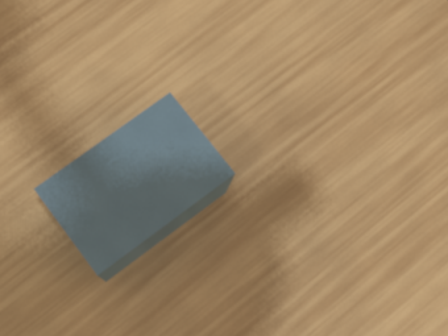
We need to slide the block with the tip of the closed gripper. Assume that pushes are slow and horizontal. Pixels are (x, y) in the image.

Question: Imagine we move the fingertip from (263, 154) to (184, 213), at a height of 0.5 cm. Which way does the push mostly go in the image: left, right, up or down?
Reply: left

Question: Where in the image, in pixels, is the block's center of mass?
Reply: (136, 191)

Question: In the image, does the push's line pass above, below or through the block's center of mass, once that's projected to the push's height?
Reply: Below it

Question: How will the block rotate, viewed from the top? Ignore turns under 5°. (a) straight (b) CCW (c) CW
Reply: c
